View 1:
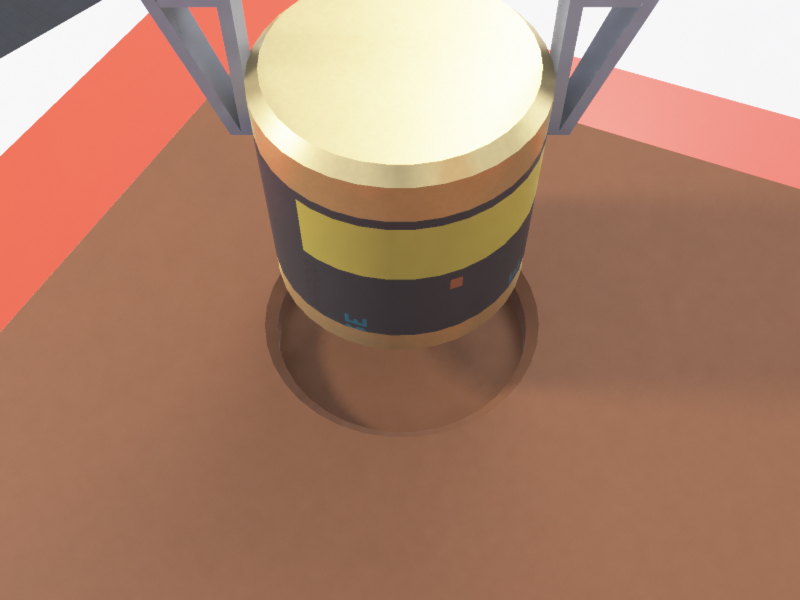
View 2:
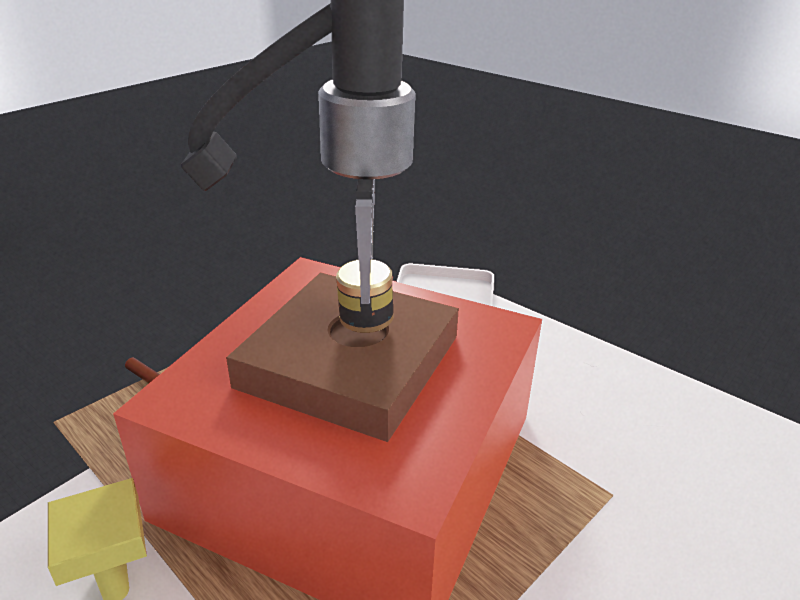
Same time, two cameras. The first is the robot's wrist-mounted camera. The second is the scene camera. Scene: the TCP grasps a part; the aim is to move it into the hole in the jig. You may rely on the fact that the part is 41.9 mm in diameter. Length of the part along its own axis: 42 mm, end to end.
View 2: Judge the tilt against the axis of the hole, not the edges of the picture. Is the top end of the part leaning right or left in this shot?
Left.

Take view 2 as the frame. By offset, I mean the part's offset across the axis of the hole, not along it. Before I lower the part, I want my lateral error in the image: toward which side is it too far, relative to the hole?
The right.

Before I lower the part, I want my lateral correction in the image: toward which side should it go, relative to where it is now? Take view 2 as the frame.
The left.
